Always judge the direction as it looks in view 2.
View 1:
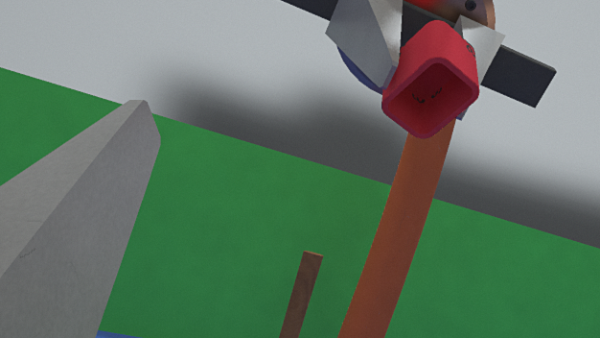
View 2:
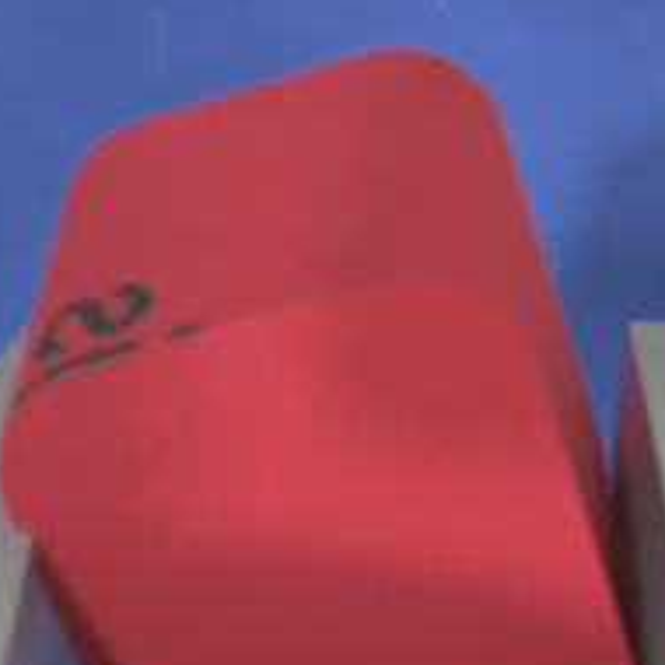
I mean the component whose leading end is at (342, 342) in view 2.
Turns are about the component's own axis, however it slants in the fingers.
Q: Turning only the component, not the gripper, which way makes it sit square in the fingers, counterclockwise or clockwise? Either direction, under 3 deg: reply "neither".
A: clockwise
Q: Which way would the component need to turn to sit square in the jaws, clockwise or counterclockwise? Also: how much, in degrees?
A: 18 deg clockwise
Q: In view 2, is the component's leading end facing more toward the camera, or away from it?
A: away
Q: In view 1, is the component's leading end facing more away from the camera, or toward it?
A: toward
